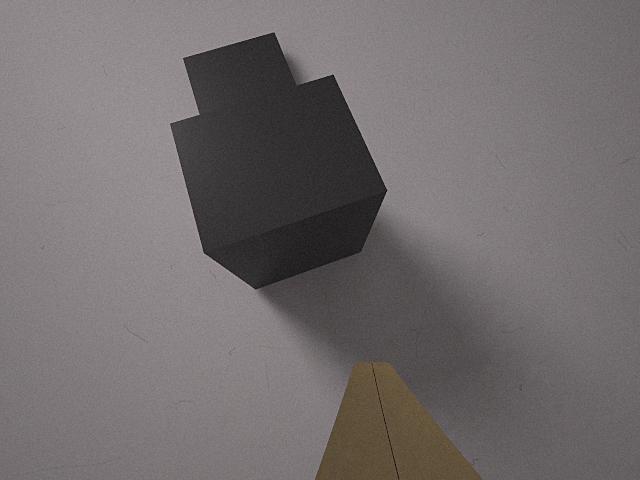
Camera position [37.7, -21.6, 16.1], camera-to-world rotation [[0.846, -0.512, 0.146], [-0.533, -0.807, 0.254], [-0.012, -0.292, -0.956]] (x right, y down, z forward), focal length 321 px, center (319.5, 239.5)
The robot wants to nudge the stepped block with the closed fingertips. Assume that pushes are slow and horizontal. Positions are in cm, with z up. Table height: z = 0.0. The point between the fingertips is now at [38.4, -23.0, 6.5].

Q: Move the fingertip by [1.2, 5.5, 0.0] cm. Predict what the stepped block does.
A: It slides along with almost no turn.
